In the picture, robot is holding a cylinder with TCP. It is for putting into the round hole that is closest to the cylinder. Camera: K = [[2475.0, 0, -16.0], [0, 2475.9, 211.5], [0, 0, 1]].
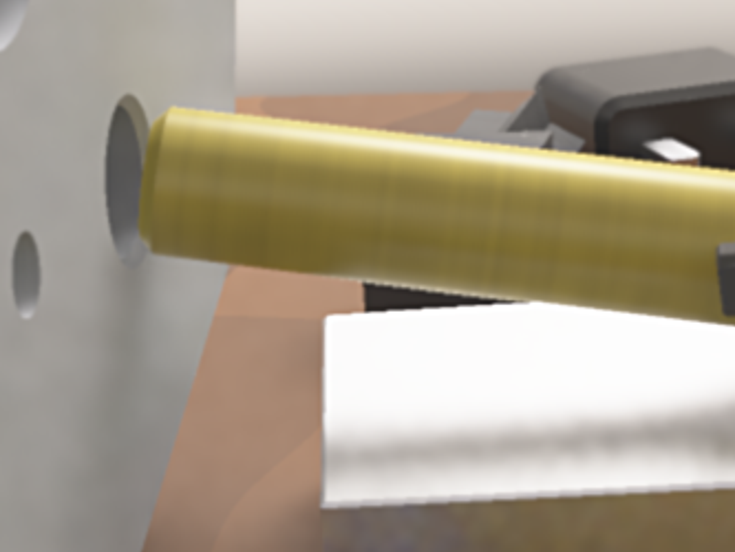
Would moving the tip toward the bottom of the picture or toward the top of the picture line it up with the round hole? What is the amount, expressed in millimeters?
down, 0.3 mm
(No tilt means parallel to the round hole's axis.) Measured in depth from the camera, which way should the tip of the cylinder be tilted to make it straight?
Away from the camera
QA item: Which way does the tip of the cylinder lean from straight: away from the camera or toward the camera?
The tip leans 11° toward the camera.
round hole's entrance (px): (131, 181)
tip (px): (147, 179)
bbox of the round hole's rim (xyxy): [108, 105, 152, 257]
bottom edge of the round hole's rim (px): (133, 258)
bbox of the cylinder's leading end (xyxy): [138, 120, 157, 238]
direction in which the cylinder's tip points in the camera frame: [-0.98, -0.12, 0.17]
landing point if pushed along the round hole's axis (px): (133, 179)
